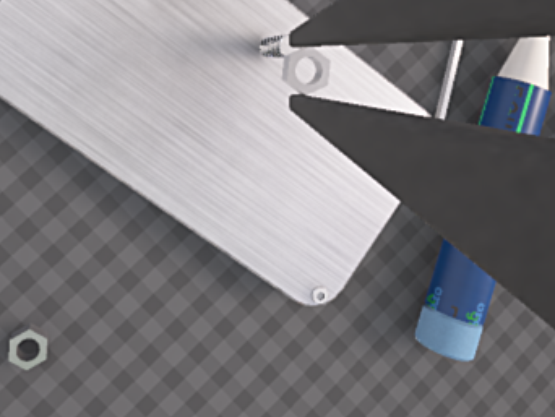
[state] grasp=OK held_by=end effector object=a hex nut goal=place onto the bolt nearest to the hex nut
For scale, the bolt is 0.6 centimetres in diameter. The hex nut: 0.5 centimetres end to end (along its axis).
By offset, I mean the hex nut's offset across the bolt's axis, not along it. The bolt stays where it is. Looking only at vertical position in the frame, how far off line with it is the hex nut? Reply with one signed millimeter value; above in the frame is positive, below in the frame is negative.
-6 mm
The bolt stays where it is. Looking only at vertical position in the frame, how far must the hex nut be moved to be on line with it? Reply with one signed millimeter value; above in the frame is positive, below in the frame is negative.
+6 mm
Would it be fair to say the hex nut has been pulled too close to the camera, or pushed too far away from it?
pulled
